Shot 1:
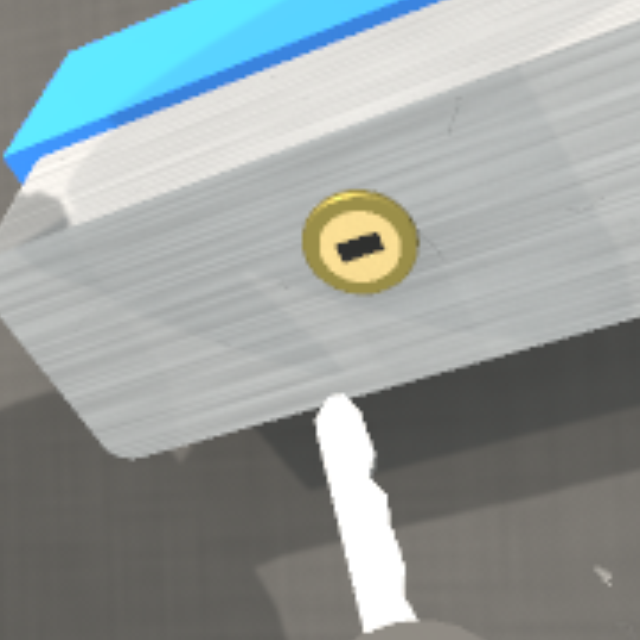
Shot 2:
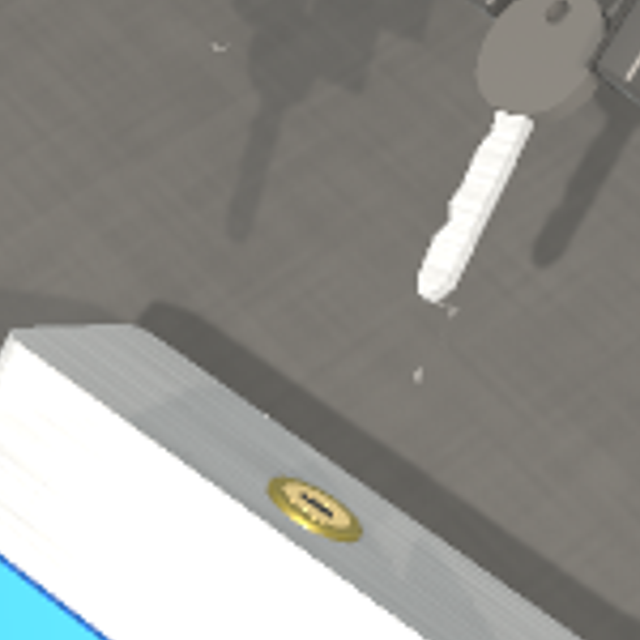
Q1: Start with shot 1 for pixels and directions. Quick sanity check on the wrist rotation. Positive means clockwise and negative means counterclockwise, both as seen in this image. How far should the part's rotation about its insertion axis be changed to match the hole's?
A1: -20°
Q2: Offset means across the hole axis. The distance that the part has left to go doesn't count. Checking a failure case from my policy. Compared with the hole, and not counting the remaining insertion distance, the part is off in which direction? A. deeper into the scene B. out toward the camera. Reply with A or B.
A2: B
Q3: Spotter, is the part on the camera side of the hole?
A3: Yes
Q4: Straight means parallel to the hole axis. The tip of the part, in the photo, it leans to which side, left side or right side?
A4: left
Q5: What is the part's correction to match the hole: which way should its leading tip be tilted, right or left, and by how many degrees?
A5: Right, 17 degrees
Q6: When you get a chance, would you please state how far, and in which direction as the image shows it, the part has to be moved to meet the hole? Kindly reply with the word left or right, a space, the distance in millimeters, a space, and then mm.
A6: right 0.9 mm
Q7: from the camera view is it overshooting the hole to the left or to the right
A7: to the left
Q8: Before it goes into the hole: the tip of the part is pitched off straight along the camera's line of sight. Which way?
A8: Toward the lens
